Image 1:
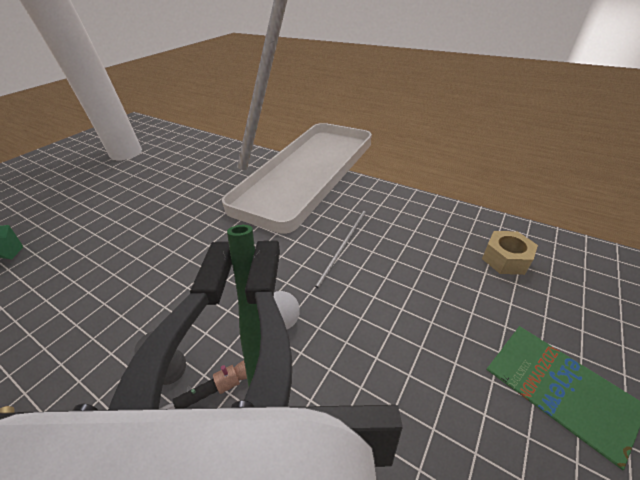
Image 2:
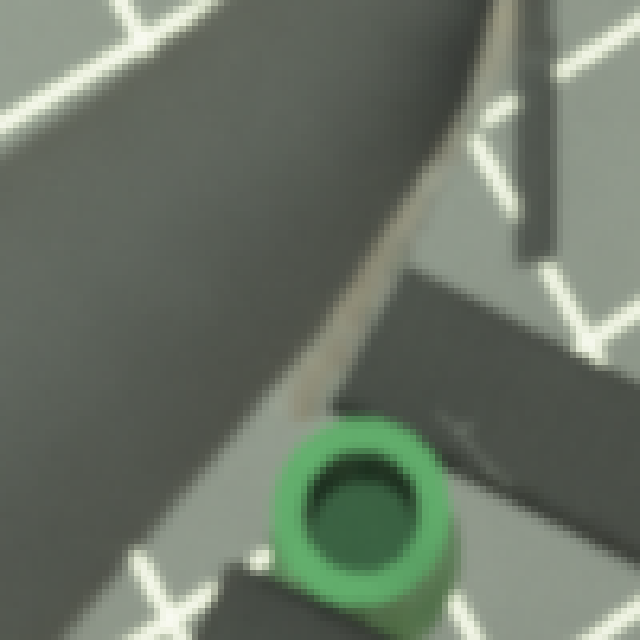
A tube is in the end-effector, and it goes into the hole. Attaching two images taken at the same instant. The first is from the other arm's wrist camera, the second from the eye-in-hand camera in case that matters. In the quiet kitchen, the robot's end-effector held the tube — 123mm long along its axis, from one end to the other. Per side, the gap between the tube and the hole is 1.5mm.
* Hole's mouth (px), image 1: (239, 229)
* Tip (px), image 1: (242, 167)
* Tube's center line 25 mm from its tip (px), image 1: (256, 105)
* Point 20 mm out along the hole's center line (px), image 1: (233, 184)
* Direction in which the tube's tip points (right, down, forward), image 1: [-0.33, 0.81, 0.49]
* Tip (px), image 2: (297, 384)
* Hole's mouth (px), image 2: (361, 511)
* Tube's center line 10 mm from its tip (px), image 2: (335, 311)
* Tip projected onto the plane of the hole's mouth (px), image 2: (306, 423)
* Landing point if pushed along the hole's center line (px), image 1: (249, 224)
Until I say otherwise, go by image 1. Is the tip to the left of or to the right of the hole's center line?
Right
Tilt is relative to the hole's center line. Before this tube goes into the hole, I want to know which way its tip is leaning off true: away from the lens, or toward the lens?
Away from the lens
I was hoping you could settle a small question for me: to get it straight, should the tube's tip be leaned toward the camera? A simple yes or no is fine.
Yes
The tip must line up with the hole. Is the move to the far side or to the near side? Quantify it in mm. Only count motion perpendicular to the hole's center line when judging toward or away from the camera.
4.3 mm to the near side
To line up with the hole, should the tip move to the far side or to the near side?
Near side
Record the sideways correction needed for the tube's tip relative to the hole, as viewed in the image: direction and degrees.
Right, 18°
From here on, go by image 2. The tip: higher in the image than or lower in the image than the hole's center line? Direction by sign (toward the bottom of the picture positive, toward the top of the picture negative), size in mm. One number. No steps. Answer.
-5.1
